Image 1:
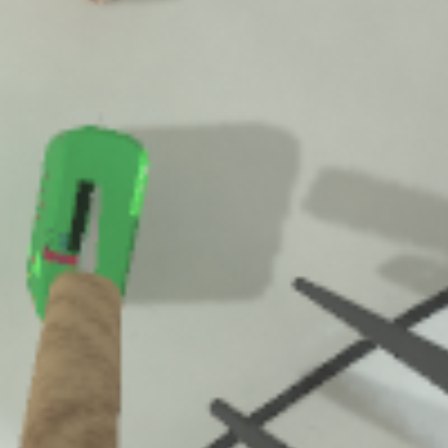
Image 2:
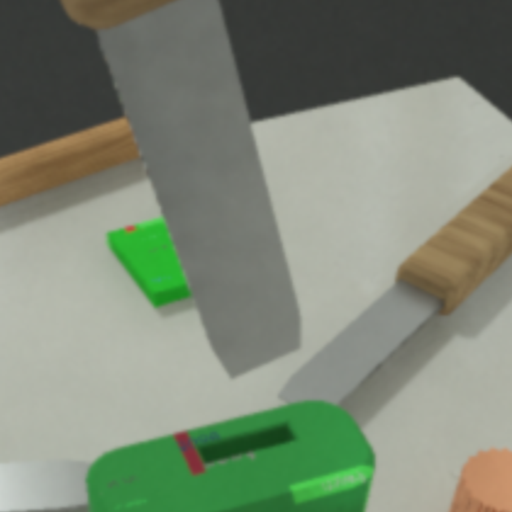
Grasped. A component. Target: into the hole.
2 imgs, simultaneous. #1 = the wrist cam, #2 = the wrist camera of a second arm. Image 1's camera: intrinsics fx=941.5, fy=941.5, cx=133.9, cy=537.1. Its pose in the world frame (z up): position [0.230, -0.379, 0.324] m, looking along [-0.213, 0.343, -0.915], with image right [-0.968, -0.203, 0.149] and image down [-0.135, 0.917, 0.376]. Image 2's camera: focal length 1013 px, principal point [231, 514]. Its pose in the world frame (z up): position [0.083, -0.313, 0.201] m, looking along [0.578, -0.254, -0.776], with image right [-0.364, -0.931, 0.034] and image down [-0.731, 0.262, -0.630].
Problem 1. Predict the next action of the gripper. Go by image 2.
Tilt the component's back end 16° right and 2° away from the camera, pivoting on its tip. Shift the component 2.2 mm left and 0.9 mm toward the camera. Then push it straight in.
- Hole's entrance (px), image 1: [81, 217]
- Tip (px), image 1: [91, 213]
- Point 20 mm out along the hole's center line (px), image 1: [89, 223]
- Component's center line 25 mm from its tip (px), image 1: [87, 248]
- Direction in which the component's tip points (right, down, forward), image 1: [0.00, -0.59, 0.80]
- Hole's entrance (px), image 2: [247, 442]
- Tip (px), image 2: [265, 362]
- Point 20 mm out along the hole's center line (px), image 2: [252, 363]
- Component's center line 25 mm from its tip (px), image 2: [229, 248]
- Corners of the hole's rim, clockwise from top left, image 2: [197, 446], [287, 423], [297, 438], [205, 462]
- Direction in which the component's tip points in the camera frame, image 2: [0.25, 0.60, 0.76]
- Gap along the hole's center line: 19.8 mm
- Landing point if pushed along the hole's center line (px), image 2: [259, 439]
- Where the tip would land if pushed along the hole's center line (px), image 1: [83, 208]
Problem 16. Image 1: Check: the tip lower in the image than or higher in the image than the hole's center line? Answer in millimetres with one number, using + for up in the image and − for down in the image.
2.3
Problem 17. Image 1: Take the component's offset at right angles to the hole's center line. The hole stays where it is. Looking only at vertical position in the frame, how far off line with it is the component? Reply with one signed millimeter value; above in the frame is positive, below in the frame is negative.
+2.3 mm
